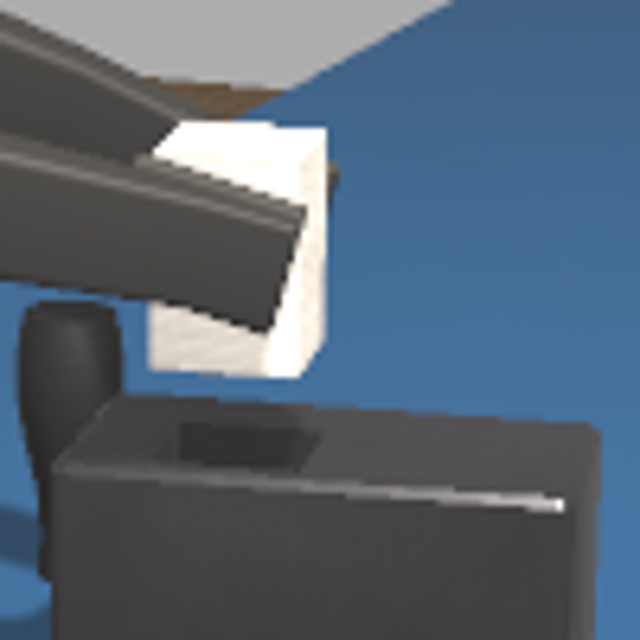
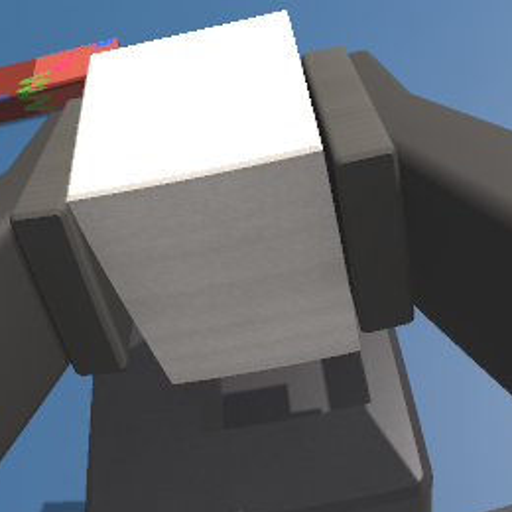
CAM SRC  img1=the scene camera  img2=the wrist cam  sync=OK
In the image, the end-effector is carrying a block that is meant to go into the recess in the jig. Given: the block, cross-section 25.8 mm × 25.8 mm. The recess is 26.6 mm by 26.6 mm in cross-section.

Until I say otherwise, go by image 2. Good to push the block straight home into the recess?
Yes. It's lined up and straight, so slide it straight in.
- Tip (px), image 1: [238, 357]
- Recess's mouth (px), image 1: [238, 446]
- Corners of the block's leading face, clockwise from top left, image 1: [182, 335], [319, 344], [295, 379], [153, 369]
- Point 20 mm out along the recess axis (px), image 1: [240, 338]
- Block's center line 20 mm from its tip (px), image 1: [240, 246]
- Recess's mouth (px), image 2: [276, 349]
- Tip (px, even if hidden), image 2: [257, 296]
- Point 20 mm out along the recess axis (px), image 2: [251, 281]
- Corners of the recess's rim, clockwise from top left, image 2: [194, 300], [342, 271], [371, 402], [199, 433]
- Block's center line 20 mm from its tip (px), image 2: [226, 209]
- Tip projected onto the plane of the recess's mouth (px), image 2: [277, 351]
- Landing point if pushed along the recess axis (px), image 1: [236, 446]

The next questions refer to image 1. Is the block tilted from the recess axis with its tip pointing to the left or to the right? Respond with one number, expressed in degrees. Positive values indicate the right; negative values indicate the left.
0
